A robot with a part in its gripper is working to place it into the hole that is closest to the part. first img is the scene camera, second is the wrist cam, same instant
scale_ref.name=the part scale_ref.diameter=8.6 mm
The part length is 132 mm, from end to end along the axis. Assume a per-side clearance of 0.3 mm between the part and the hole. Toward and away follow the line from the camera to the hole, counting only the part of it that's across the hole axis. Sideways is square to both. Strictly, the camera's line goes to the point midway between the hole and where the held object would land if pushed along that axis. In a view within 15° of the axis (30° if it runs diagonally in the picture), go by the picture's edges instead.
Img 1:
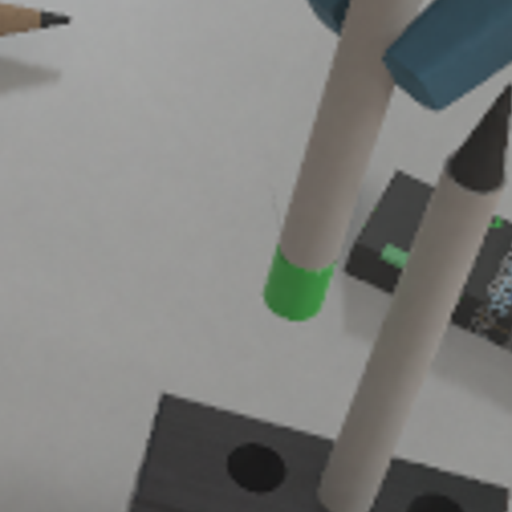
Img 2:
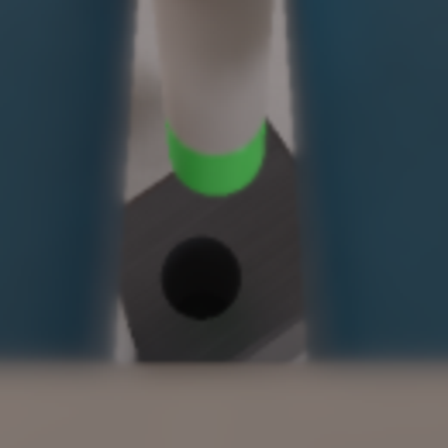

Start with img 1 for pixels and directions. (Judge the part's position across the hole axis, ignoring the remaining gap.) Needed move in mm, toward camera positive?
-2.4 mm
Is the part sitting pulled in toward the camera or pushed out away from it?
Pulled in toward the camera, 2.4 mm.
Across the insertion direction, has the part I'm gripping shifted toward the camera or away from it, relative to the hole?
It has shifted toward the camera.
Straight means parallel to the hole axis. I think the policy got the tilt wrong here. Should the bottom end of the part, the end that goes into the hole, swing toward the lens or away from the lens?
toward
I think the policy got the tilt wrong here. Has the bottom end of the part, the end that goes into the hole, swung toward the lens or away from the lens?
away
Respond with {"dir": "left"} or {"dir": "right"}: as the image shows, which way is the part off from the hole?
{"dir": "left"}
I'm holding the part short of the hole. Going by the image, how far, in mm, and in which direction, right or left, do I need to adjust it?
3.3 mm, right
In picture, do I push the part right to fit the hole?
Yes
